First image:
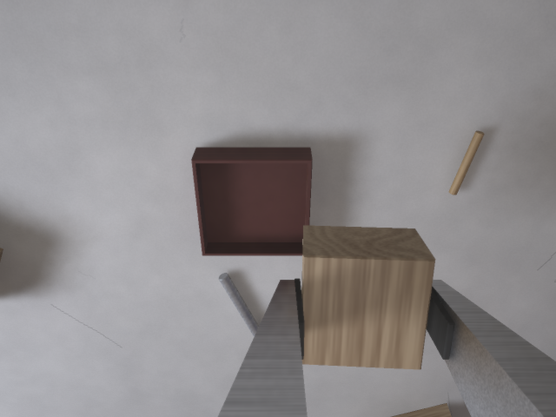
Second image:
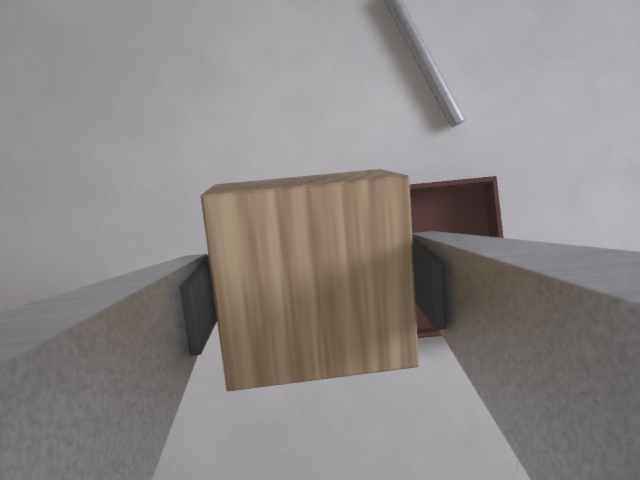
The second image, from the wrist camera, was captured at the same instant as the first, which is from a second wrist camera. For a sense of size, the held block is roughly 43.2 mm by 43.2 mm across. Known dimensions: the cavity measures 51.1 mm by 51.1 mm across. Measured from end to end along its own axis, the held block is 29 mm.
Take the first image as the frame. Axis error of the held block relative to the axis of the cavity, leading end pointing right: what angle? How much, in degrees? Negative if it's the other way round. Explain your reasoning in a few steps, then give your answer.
Leading end at (355, 276)
20 mm back along its center line: (361, 301)
If it were straight, that would be at (363, 311)
The difference has a component of 2.3 px left
At about 2.75 px/mm, that's 2.3 / 2.75 = 0.8 mm
Its tail end leans asin(0.8 / 20) = 2° that way, so its leading end points right
=> 2

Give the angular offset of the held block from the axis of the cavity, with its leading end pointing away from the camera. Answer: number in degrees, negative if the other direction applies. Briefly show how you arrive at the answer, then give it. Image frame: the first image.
Leading end at (355, 276)
20 mm back along its center line: (361, 301)
If it were straight, that would be at (363, 311)
The difference has a component of 9.4 px toward the camera
At about 2.0 px/mm, that's 9.4 / 2.0 = 4.7 mm
Its tail end leans asin(4.7 / 20) = 14° that way, so its leading end points away from the camera
=> 14

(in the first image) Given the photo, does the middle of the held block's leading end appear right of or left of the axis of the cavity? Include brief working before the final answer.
Leading end at (355, 276), cavity at (253, 211)
Gap along the axis ≈ 41.5 mm
Pushed straight in, it lands at (342, 220)
Its miss has a component of 87.9 px right
Scale that way ≈ 2.07 px/mm
Offset = 87.9 / 2.07 = 42.5 mm
=> Right

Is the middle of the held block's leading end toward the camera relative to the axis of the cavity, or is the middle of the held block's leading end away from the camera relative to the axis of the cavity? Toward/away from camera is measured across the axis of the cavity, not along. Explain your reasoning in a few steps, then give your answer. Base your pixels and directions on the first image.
The first image: leading end at (355, 276), cavity at (253, 211)
The second image: leading end at (305, 256), cavity at (429, 259)
Let g be the gap along the axis, d the offset away from the first image's camera, and s the offset to the right in the first image
s ≈ 42.6 mm
In the first image it looks 22.5 mm out along the axis: 0.53 g + 0.83 d - 0.16 s = 22.5
In the second image it looks -0.7 mm across the axis (down is positive): -0.98 d + 0.19 s = -0.7
Solving: g = 41.3 mm, d = 9.0 mm
=> Away
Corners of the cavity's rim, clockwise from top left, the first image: (195, 163), (308, 163), (305, 253), (205, 253)
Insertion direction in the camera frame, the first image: [0.00, -0.52, 0.85]
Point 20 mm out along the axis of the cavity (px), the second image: (444, 259)
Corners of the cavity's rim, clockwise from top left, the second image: (350, 194), (492, 180), (509, 324), (365, 339)
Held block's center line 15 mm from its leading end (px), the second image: (310, 270)
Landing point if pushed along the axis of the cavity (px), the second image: (306, 257)

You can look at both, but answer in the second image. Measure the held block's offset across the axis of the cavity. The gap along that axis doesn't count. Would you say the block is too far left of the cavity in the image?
Yes

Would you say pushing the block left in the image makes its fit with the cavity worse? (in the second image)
Yes
